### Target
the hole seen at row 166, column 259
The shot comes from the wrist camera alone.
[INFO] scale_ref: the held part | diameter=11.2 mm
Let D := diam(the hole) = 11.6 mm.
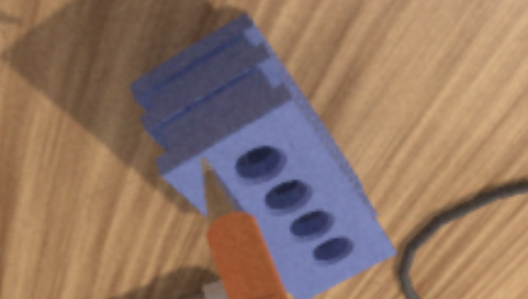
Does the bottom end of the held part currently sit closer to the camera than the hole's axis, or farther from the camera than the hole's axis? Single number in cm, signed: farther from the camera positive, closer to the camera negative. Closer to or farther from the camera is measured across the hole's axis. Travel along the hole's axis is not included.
-1.38
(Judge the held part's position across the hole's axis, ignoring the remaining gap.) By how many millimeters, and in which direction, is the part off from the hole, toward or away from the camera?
13.8 mm toward the camera
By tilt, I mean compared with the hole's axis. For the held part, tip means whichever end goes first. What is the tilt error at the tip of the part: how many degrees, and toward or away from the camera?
3° away from the camera
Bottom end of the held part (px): (203, 158)
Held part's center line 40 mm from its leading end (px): (255, 291)
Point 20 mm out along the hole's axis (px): (286, 227)
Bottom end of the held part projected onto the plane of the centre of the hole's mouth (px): (199, 150)
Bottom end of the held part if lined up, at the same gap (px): (262, 173)
